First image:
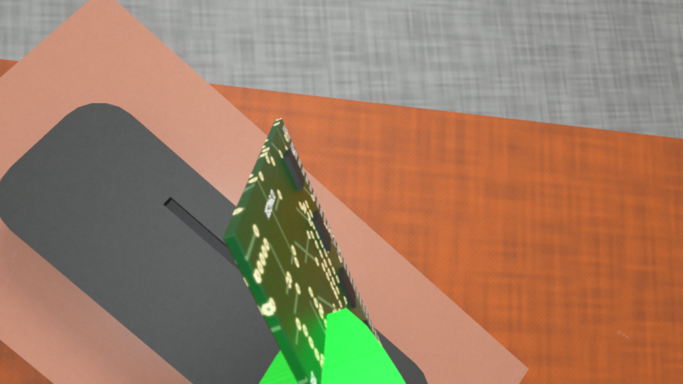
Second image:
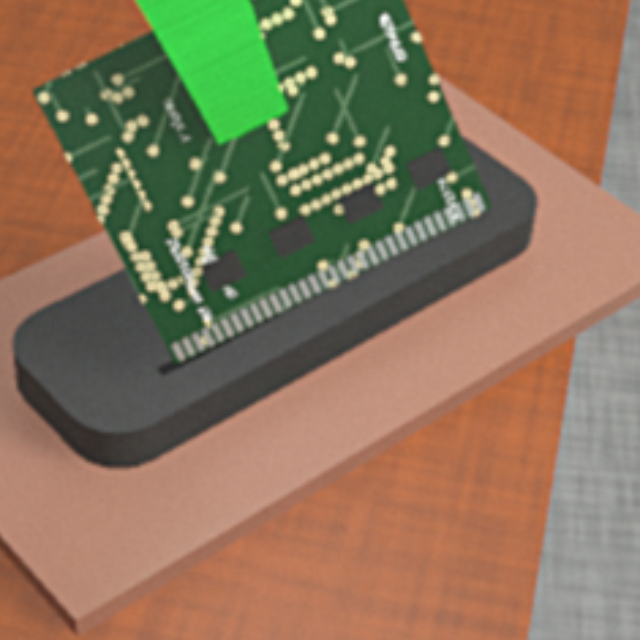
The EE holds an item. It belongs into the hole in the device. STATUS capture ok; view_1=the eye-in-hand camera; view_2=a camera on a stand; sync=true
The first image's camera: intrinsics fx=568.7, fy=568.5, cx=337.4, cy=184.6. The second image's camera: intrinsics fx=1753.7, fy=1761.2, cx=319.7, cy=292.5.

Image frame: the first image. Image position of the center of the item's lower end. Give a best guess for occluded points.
x=336, y=249

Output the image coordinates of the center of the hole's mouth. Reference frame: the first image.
x=268, y=288

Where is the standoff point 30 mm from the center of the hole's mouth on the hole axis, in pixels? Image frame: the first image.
x=283, y=292

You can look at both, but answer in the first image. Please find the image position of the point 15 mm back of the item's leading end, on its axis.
x=336, y=282

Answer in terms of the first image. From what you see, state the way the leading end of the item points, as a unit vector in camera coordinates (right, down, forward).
[0.00, -0.34, 0.94]

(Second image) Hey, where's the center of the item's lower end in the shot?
x=333, y=284

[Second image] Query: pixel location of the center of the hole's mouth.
x=294, y=300

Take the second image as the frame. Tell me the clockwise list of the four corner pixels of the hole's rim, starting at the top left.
x=156, y=368, x=412, y=232, x=421, y=239, x=164, y=375

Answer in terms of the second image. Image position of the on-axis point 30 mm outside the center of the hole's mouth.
x=300, y=182

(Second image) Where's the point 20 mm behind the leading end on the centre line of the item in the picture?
x=290, y=192

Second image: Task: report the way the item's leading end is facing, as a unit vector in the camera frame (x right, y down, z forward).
[0.40, 0.83, 0.39]

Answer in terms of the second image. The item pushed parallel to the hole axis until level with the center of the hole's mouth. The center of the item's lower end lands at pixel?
x=328, y=354

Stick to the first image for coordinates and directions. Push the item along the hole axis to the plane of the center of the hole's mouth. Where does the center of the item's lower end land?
x=321, y=252

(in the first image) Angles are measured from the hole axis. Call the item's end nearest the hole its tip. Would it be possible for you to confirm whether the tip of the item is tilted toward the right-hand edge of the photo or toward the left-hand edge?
It is tilted toward the right-hand edge.

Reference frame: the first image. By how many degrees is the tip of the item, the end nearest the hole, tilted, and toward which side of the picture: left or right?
11° to the right

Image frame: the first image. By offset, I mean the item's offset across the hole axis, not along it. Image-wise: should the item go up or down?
Down

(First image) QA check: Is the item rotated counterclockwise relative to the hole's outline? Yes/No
No

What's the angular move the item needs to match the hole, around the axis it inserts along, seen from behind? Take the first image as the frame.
25 degrees counterclockwise

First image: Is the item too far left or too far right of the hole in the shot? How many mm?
Right, 13.5 mm

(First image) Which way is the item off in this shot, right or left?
It's off to the right.

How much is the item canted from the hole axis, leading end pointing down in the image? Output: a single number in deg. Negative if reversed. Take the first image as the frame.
-29

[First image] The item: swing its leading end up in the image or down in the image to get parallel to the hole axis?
down

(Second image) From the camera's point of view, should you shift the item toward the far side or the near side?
The far side

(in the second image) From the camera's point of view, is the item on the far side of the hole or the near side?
The near side
